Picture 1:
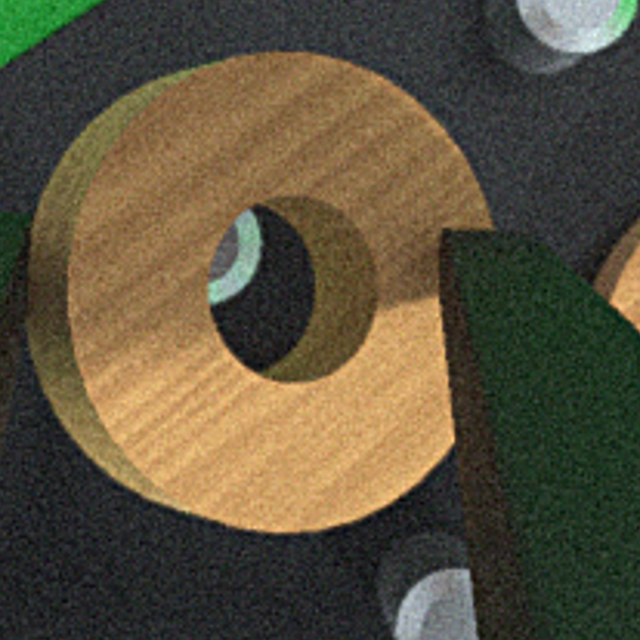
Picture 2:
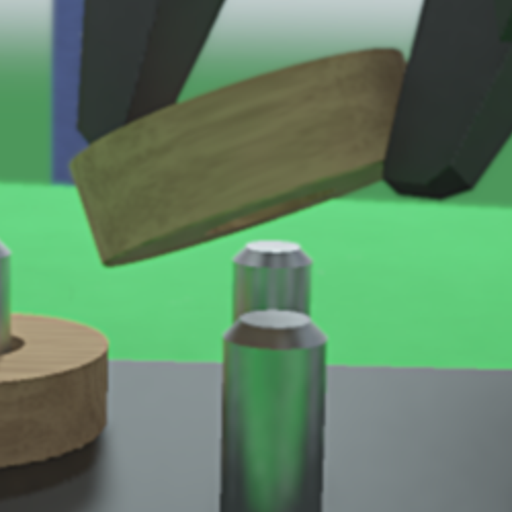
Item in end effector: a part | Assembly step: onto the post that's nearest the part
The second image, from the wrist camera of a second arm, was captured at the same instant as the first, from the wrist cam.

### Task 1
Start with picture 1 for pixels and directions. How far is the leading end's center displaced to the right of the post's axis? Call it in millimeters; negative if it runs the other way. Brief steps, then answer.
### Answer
Leading end at x=236, y=287, post at x=199, y=243
Gap along the axis ≈ 10.8 mm
Pushed straight on, it lands at x=236, y=284
Its miss has a component of 37.1 px right
Scale that way ≈ 10.88 px/mm
Offset = 37.1 / 10.88 = 3.4 mm
=> 3.4
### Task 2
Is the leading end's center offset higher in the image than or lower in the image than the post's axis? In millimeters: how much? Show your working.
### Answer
Leading end at x=236, y=287, post at x=199, y=243
Gap along the axis ≈ 10.8 mm
Pushed straight on, it lands at x=236, y=284
Its miss has a component of 41.0 px toward the bottom of the picture
Scale that way ≈ 10.88 px/mm
Offset = 41.0 / 10.88 = 3.8 mm
=> lower, 3.8 mm
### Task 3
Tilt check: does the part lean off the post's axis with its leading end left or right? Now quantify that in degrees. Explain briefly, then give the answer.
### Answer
Leading end at x=236, y=287
10 mm back along its center line: x=286, y=288
If it were straight, that would be at x=236, y=290
The difference has a component of 49.9 px right
At about 12.32 px/mm, that's 49.9 / 12.32 = 4.1 mm
Its tail end leans asin(4.1 / 10) = 24° that way, so its leading end points left
=> left, 24 degrees
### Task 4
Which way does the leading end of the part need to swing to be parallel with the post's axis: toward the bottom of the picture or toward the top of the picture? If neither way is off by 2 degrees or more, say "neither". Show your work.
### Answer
Leading end at x=236, y=287
10 mm back along its center line: x=286, y=288
If it were straight, that would be at x=236, y=290
The difference has a component of 1.7 px toward the top of the picture
At about 12.33 px/mm, that's 1.7 / 12.33 = 0.1 mm
Its tail end leans asin(0.1 / 10) = 1° that way, so its leading end points toward the bottom of the picture
=> neither
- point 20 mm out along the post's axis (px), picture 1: x=195, y=244
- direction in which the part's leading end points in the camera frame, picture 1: [-0.39, 0.10, 0.92]
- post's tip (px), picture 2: x=275, y=318
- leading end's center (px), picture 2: x=270, y=211
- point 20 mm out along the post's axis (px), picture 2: x=280, y=132
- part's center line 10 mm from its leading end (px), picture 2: x=241, y=126
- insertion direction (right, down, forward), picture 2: [-0.02, 0.99, 0.14]
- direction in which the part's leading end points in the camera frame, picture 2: [0.32, 0.94, -0.08]
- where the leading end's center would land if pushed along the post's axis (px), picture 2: x=268, y=307
